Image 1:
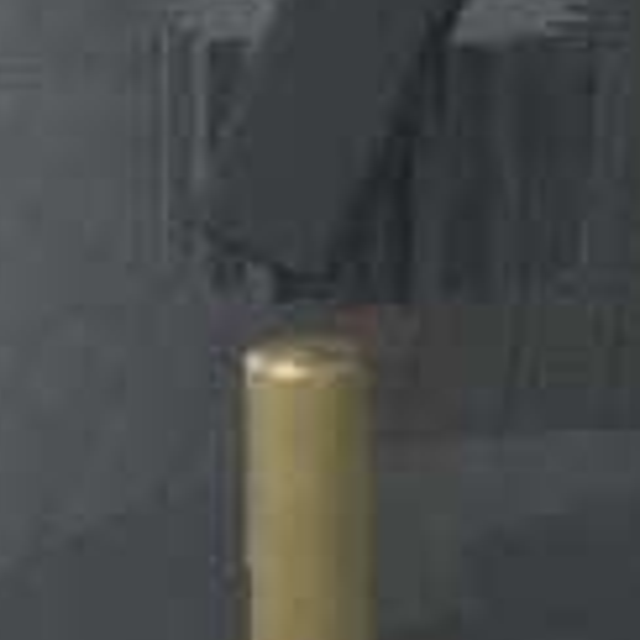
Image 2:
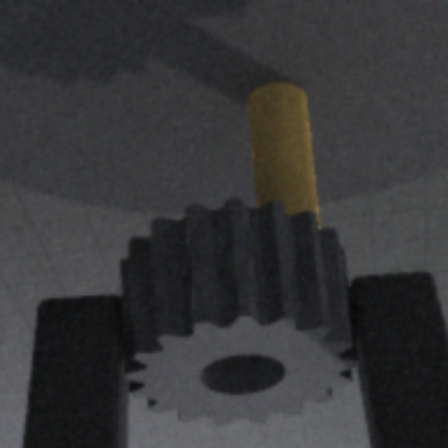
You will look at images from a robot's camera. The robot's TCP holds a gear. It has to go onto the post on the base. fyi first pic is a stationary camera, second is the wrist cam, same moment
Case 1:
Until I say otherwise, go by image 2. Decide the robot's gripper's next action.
Shift the gear 7 mm to the right and 3 mm further from the camera. Then push it straight on.
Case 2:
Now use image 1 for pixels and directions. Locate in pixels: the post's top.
(308, 351)
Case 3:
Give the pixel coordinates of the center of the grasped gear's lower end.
(372, 252)
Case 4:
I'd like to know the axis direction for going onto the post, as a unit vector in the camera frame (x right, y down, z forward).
[0.03, 0.91, 0.42]
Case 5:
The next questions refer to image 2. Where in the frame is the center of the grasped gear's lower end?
(233, 262)
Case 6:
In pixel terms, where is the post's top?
(290, 238)
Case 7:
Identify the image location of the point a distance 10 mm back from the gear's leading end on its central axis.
(239, 340)
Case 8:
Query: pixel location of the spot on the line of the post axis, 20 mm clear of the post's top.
(305, 395)
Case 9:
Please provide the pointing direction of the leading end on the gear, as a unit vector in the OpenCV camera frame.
[-0.10, -0.88, 0.46]
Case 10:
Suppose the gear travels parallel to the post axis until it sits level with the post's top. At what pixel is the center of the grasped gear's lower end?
(230, 231)
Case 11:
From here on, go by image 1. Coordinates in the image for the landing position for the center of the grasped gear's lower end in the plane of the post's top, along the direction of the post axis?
(372, 320)
